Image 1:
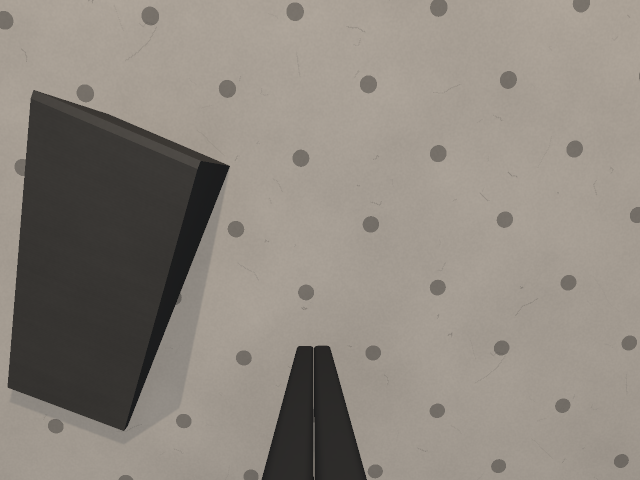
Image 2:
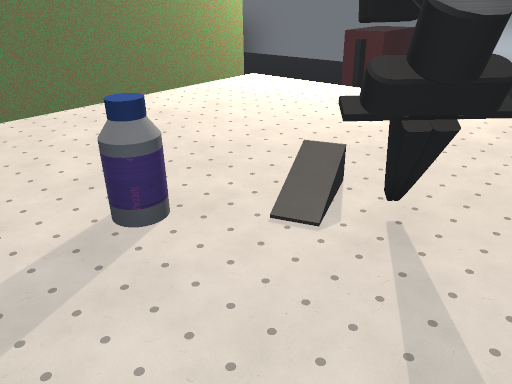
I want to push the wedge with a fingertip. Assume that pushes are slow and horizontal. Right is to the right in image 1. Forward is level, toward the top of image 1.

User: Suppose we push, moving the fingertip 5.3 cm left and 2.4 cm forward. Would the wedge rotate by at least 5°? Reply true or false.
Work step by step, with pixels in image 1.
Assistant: The push goes from (313, 356) to (135, 278).
In image 1, it goes mostly left.
The center of mass is at (115, 246).
The push's line passes below the center of mass.
Pushing left, below the center of mass, turns it clockwise.
Answer: true

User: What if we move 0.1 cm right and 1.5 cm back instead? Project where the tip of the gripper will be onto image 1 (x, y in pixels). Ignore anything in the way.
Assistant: (316, 401)

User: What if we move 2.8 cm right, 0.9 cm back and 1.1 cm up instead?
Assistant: (411, 399)
